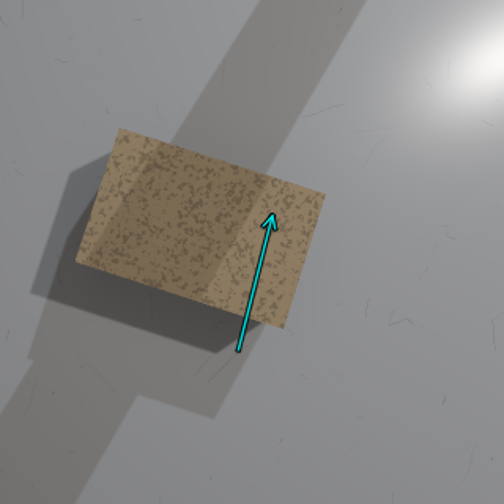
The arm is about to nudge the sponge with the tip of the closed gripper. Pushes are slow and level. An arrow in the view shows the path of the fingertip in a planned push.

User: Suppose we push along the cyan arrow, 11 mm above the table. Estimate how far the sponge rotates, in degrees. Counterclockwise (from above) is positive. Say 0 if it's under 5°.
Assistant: 43
